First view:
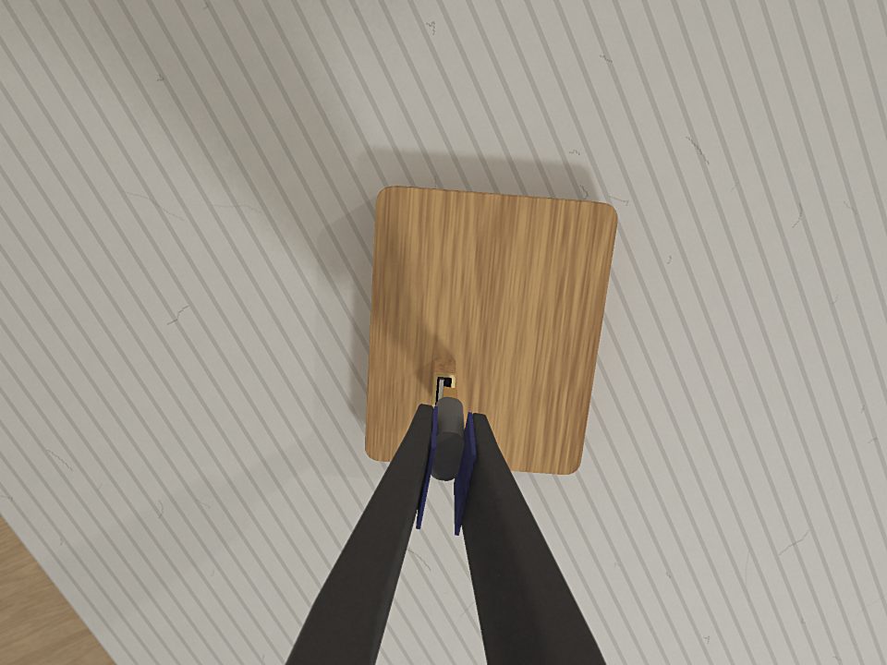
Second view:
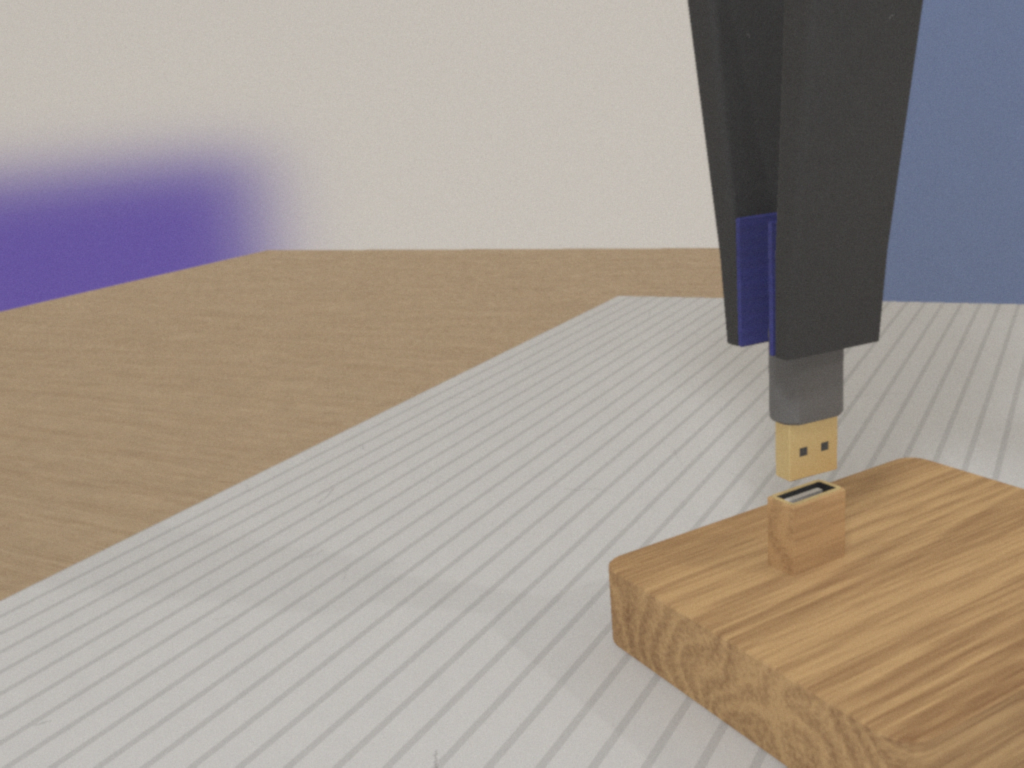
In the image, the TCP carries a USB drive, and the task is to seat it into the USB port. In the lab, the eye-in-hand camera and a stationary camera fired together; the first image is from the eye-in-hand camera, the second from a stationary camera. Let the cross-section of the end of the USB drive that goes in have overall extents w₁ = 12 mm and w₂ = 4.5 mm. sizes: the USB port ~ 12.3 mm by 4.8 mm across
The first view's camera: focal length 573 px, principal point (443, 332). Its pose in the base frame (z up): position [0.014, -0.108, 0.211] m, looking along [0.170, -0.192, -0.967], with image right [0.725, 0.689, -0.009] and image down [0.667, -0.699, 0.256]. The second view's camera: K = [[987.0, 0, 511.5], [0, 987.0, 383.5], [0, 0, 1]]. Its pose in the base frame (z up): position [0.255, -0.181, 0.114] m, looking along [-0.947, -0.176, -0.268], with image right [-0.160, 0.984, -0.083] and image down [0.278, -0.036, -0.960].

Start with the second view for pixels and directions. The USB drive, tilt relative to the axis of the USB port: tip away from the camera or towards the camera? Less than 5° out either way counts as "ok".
ok

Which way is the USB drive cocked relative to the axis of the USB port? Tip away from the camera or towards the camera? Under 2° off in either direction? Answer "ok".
ok

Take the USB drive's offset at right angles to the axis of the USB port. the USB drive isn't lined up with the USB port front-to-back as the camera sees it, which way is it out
forward, toward the camera

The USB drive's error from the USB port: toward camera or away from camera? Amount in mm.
Toward camera, 2 mm.

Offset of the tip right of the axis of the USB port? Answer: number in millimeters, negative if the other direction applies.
0

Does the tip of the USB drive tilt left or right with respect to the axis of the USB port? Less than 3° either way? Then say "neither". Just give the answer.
neither

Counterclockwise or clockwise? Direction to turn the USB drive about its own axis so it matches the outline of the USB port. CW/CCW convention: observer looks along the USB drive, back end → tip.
counterclockwise
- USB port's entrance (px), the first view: (443, 394)
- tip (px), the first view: (447, 404)
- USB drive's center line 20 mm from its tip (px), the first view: (446, 430)
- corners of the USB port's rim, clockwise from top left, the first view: (437, 376), (452, 377), (449, 412), (434, 411)
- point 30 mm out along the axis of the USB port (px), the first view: (442, 433)
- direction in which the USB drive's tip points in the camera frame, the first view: [0.01, -0.26, 0.97]
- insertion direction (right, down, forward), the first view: [0.01, -0.26, 0.97]
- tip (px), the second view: (806, 472)
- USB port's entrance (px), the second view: (806, 492)
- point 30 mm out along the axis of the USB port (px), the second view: (805, 349)
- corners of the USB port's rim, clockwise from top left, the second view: (775, 496), (819, 481), (836, 487), (792, 503)
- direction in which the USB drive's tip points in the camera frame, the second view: [0.08, 0.96, 0.27]
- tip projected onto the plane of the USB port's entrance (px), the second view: (806, 495)
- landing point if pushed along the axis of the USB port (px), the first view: (447, 398)
